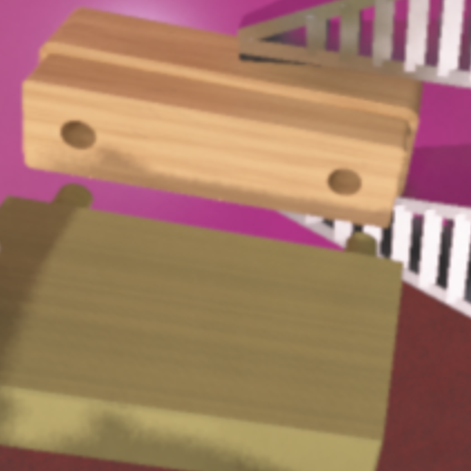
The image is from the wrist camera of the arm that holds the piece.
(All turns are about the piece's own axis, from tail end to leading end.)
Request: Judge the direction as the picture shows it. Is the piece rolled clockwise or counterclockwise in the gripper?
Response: counterclockwise
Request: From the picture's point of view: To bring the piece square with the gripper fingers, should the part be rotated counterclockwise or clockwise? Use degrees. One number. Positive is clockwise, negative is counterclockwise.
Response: 22
